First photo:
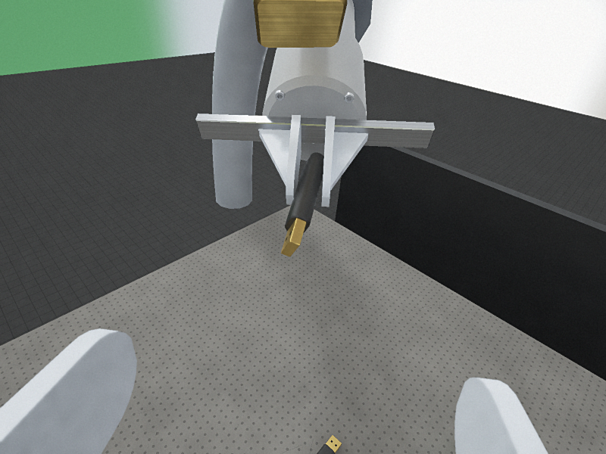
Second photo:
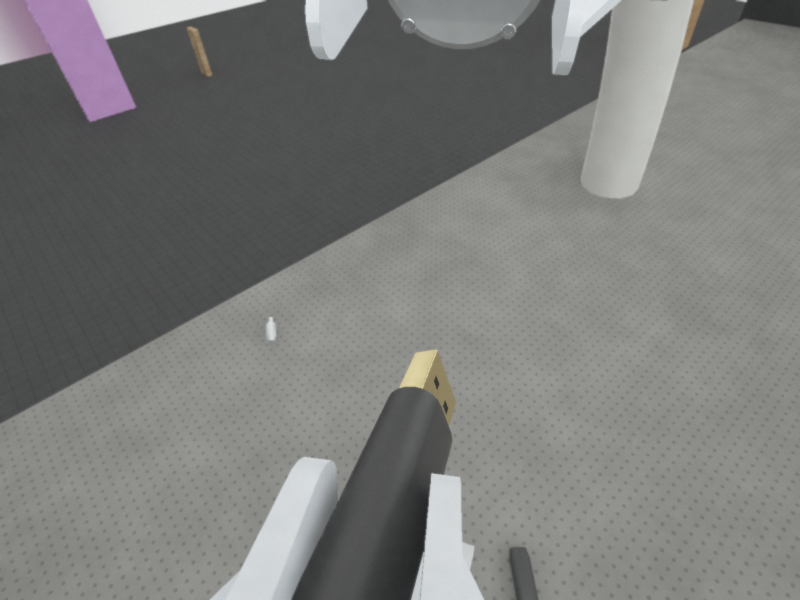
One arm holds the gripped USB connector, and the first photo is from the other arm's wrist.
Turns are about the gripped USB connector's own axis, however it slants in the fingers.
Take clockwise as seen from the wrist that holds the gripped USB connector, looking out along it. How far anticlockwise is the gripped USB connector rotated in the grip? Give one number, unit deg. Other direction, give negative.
22

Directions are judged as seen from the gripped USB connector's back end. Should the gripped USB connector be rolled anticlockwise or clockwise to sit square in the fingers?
clockwise
